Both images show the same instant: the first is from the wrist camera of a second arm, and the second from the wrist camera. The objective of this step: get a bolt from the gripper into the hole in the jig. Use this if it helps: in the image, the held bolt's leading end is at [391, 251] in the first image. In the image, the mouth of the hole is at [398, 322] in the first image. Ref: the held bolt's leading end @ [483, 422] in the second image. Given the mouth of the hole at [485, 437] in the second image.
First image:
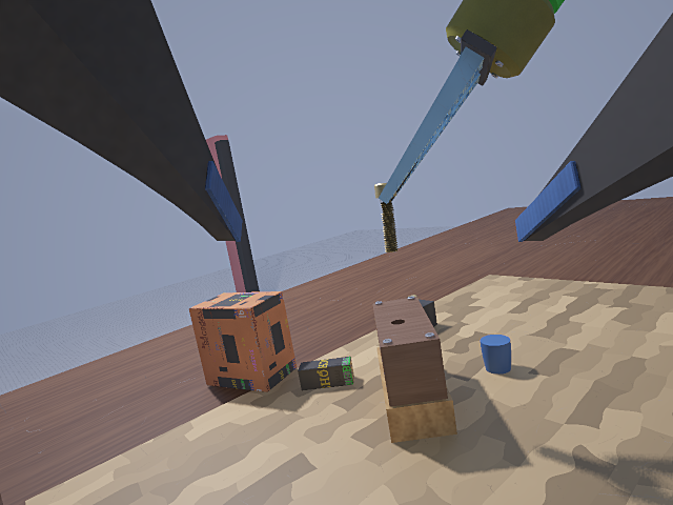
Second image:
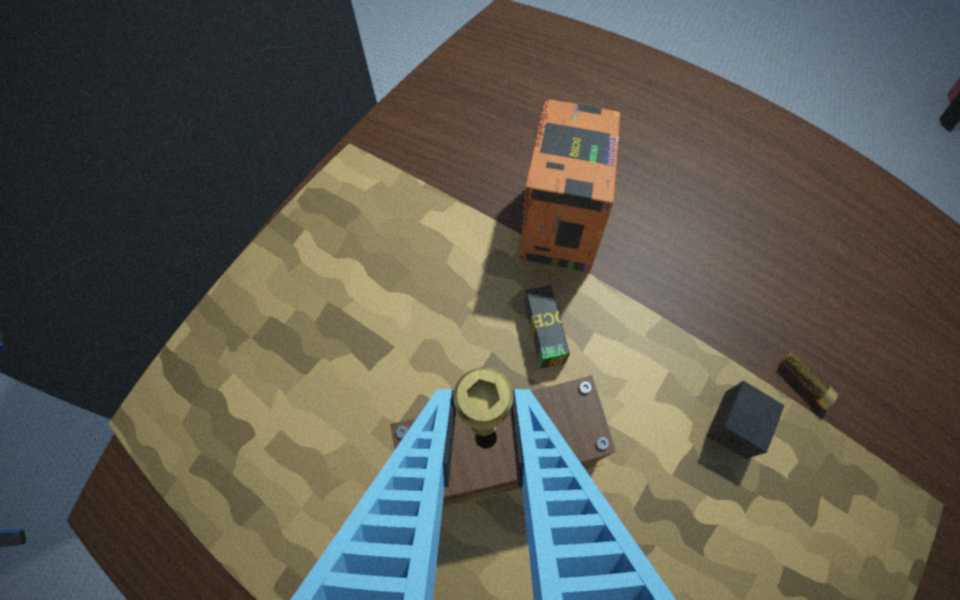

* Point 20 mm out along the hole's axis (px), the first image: [394, 296]
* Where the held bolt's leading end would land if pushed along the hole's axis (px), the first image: [402, 321]

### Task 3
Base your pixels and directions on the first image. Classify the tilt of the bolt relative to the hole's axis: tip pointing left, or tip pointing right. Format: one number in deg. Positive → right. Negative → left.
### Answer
-3

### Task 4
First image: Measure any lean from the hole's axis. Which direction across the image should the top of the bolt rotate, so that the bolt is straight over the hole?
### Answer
Left
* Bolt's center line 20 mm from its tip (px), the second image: [483, 413]
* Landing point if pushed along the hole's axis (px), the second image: [486, 443]

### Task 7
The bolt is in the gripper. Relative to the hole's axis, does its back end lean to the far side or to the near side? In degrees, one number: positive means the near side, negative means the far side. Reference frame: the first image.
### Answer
-1
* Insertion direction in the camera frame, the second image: [0.03, 0.42, 0.90]
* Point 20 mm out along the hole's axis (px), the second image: [484, 430]
